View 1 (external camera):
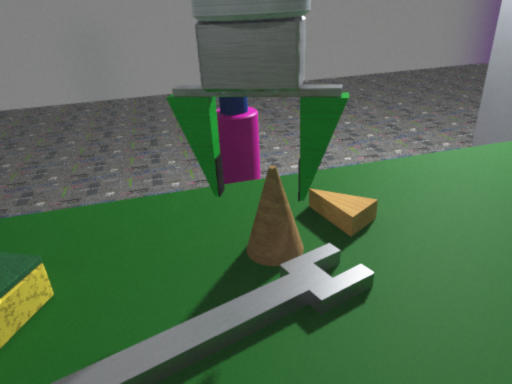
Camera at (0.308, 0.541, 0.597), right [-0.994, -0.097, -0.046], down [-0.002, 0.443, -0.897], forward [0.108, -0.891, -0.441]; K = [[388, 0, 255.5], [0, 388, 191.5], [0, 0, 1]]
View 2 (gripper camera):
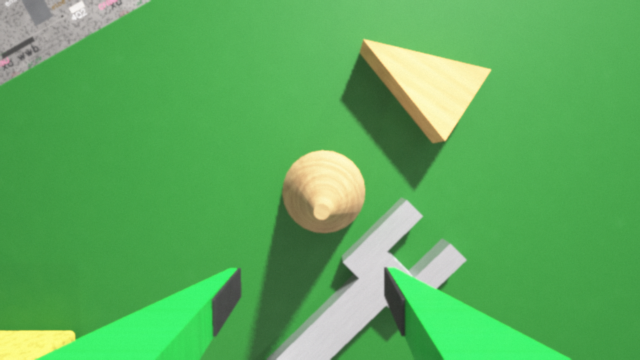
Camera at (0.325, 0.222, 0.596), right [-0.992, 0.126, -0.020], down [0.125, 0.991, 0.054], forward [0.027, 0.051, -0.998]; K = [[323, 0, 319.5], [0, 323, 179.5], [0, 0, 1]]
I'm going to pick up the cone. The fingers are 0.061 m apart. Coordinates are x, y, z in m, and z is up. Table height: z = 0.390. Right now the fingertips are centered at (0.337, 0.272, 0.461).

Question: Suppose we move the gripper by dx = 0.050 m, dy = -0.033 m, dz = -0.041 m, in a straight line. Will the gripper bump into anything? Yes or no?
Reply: Yes
